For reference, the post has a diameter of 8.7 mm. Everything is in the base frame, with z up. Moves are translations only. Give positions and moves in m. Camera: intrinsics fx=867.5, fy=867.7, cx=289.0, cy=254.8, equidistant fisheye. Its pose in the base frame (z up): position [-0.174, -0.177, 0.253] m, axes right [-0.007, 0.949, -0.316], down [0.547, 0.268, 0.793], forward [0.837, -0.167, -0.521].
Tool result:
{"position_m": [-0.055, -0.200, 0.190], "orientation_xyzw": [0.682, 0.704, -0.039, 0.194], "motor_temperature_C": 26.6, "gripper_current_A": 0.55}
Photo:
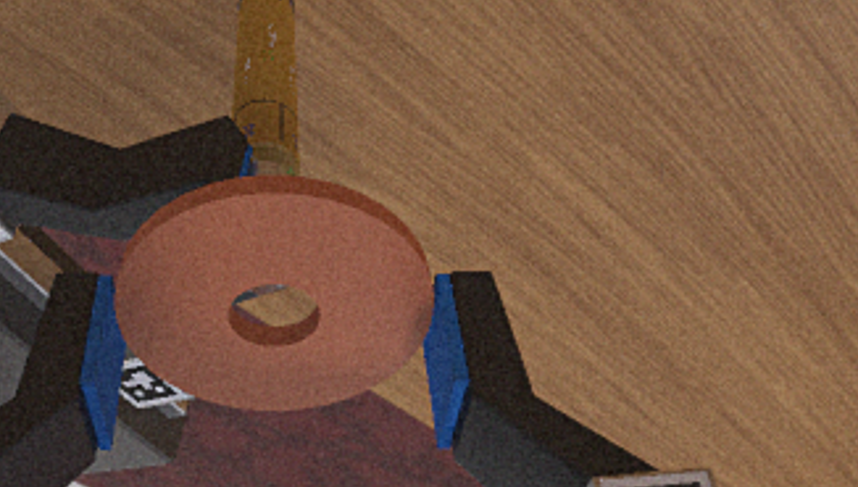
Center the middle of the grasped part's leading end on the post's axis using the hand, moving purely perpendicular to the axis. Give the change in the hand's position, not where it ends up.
[0.000, -0.002, 0.001]
